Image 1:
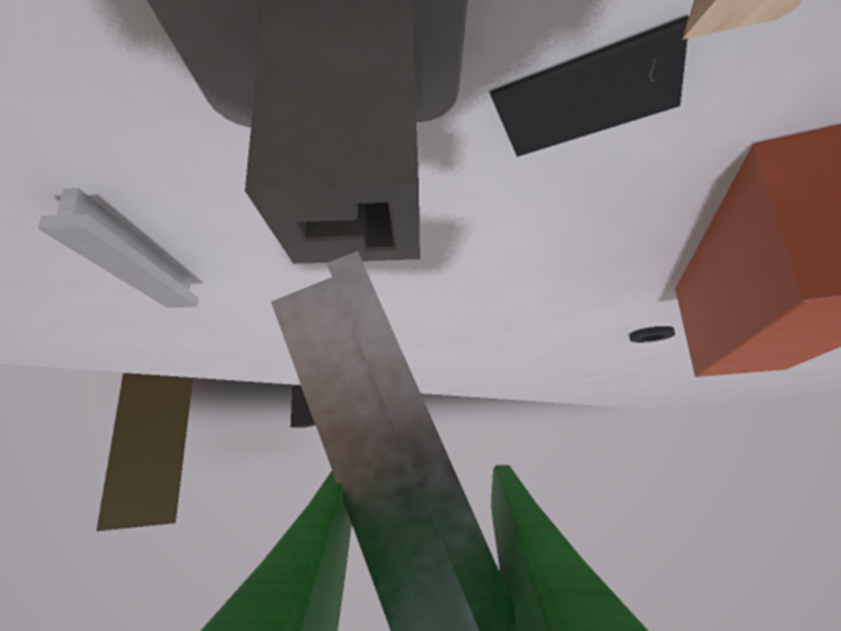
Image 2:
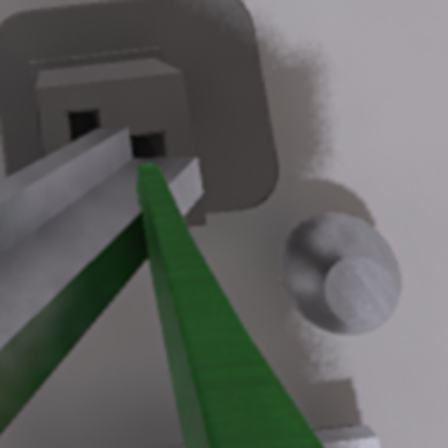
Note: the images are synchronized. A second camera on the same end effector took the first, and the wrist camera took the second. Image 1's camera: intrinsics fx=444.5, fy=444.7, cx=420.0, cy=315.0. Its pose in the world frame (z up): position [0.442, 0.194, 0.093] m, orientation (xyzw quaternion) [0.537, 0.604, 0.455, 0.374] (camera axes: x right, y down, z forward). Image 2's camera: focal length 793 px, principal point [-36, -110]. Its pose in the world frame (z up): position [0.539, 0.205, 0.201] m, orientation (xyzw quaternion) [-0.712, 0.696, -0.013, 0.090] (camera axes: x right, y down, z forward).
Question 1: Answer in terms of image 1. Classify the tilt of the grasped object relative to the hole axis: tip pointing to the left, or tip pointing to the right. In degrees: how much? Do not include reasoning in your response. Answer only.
left, 22°
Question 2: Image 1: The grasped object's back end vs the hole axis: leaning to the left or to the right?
right
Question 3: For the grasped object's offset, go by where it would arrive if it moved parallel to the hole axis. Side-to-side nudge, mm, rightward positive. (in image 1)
4.1 mm
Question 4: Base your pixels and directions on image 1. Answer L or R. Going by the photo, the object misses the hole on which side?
L
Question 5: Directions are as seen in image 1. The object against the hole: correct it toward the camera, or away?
away
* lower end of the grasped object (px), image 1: [320, 289]
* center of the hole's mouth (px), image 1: [346, 230]
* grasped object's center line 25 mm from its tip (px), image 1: [378, 431]
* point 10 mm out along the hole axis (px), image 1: [345, 283]
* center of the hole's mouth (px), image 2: [119, 155]
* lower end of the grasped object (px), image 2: [151, 175]
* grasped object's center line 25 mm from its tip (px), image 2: [102, 218]
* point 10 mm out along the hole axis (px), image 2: [125, 166]
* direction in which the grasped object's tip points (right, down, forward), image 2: [0.47, 0.09, 0.88]
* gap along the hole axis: 11.5 mm
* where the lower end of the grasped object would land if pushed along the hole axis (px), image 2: [143, 161]
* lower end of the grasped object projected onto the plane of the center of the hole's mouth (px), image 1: [322, 227]
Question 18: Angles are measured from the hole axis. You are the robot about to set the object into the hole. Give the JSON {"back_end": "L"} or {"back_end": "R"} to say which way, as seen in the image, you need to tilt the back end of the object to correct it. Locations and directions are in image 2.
{"back_end": "R"}
